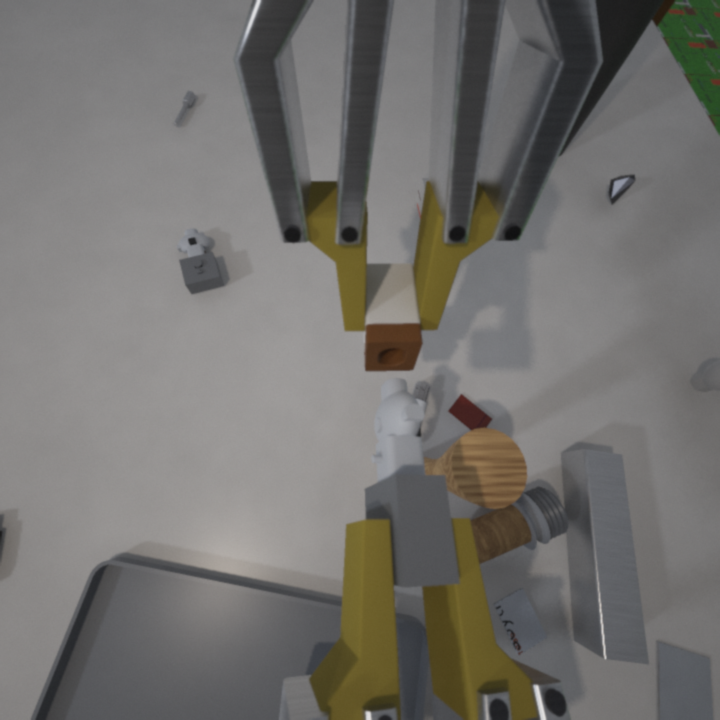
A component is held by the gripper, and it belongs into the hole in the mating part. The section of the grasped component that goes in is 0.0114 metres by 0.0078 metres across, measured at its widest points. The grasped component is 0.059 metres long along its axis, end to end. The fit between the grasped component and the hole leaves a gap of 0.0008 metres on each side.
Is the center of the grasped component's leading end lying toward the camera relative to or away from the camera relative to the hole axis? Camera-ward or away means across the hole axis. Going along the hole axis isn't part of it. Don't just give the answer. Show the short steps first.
Tip at (393, 384), hole at (391, 357)
Gap along the axis ≈ 8.7 mm
Pushed straight in, it lands at (391, 362)
Its miss has a component of 4.5 px away from the camera
Scale that way ≈ 1.26 px/mm
Offset = 4.5 / 1.26 = 3.6 mm
Answer: away
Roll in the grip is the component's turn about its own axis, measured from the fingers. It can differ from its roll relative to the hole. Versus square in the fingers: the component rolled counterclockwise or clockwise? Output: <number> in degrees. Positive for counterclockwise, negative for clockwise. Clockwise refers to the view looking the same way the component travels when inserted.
-3
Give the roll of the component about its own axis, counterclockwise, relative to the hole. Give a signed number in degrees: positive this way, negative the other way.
-16
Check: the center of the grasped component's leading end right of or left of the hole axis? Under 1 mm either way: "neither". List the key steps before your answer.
Tip at (393, 384), hole at (391, 357)
Gap along the axis ≈ 8.7 mm
Pushed straight in, it lands at (391, 362)
Its miss has a component of 0.4 px left
Scale that way ≈ 2.8 px/mm
Offset = 0.4 / 2.8 = 0.1 mm
Answer: neither
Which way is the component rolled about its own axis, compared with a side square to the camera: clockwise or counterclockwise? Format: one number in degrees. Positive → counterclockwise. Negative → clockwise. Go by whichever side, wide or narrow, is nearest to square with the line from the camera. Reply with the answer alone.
-23
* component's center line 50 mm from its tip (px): (406, 544)
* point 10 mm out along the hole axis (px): (393, 383)
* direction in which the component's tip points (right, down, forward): [-0.03, -0.89, 0.46]
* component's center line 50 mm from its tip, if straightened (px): (406, 544)
